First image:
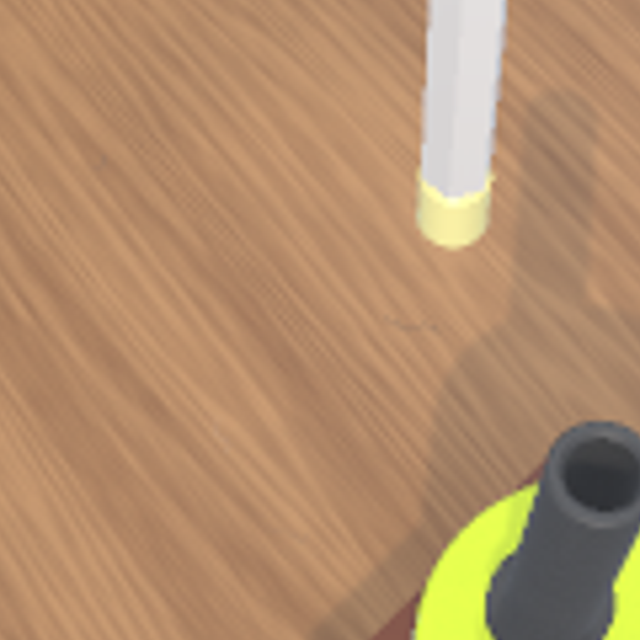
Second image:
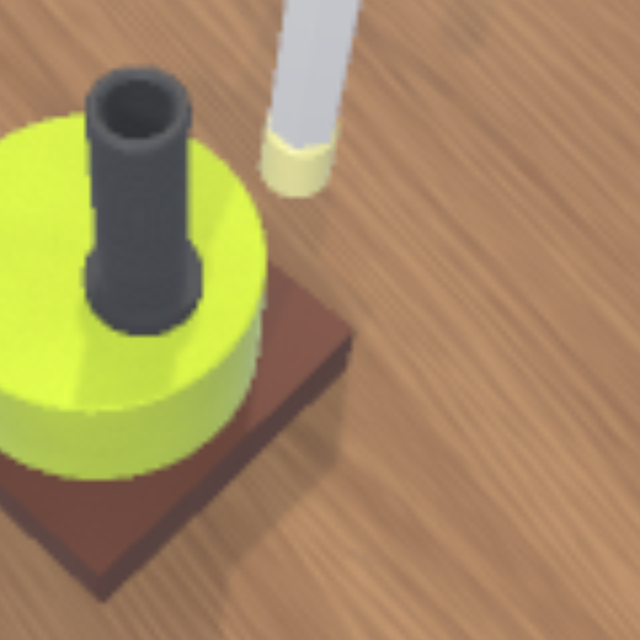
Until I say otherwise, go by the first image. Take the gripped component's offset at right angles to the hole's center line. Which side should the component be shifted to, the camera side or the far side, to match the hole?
The camera side, 15.0 mm.
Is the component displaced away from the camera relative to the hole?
Yes
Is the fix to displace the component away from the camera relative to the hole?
No
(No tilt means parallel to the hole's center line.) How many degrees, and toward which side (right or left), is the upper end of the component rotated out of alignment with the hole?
2° to the left
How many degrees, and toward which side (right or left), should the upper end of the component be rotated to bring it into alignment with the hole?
2° to the right
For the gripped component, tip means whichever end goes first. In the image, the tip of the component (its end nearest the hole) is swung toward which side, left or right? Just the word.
right
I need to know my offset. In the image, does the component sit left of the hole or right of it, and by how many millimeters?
Left of it, 22.2 mm
